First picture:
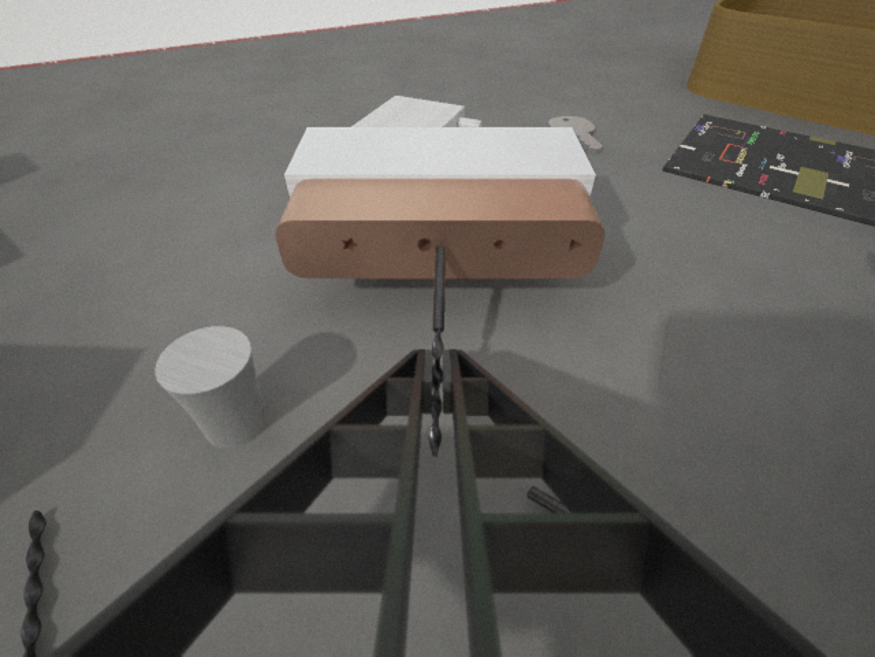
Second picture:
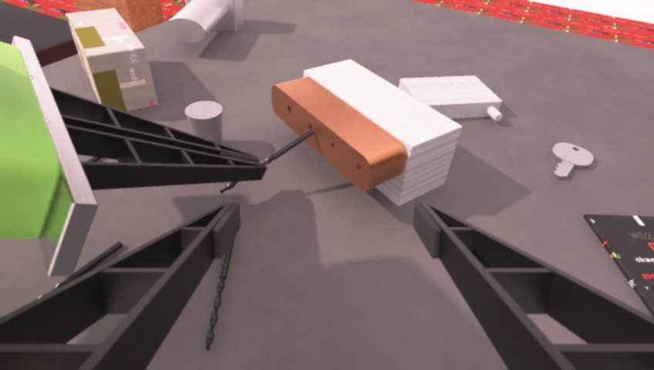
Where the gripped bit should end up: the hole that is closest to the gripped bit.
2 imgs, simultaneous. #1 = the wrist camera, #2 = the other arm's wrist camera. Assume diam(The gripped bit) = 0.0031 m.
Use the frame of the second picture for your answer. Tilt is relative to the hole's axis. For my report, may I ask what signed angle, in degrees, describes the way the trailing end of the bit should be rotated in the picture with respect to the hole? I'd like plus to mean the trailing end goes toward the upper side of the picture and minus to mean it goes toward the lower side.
+15°

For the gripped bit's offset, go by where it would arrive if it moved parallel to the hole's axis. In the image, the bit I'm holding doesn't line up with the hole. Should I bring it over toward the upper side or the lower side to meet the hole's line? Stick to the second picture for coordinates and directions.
upper

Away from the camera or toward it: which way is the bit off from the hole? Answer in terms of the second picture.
toward

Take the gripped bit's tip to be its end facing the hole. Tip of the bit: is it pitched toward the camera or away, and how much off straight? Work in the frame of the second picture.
Toward, 14°

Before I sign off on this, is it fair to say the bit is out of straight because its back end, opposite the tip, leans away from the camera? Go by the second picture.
Yes

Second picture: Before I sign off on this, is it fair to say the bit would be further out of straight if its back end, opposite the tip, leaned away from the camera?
Yes
